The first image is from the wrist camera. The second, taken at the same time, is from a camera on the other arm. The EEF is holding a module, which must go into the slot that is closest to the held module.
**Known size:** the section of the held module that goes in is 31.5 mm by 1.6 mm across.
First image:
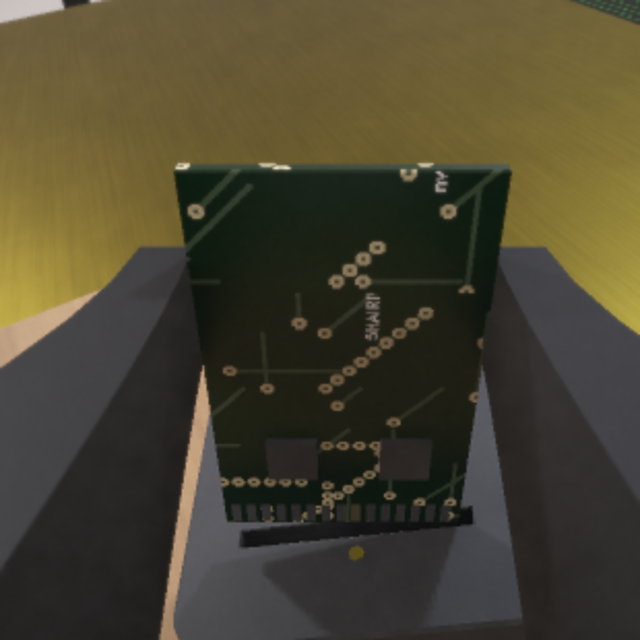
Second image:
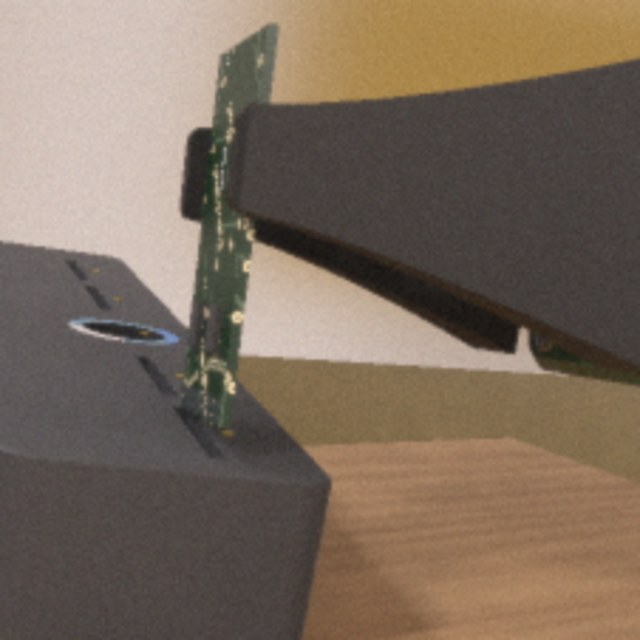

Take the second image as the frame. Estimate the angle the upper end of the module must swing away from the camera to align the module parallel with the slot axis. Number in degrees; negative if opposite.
-8
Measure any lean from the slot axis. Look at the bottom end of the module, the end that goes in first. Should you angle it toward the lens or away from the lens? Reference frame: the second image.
away
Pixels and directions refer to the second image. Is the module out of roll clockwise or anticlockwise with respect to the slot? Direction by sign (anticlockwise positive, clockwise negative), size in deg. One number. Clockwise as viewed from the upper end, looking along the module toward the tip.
-1
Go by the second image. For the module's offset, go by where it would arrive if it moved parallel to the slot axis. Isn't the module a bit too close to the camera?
Yes
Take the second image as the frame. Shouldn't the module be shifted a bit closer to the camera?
No
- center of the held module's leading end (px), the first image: (342, 518)
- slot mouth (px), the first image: (355, 527)
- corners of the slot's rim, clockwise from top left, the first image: (241, 531), (471, 507), (475, 523), (239, 547)
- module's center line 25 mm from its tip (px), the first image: (342, 382)
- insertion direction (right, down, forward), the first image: [0.14, 0.78, 0.61]
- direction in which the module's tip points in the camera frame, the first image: [0.00, 0.79, 0.61]
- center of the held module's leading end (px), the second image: (203, 418)
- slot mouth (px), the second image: (199, 431)
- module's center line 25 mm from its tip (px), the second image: (223, 244)
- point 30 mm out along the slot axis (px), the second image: (230, 224)
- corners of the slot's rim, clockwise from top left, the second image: (172, 405), (188, 407), (229, 460), (210, 458)
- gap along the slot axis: 2.3 mm
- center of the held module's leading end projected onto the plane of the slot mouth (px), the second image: (201, 433)
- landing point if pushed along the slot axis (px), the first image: (344, 528)
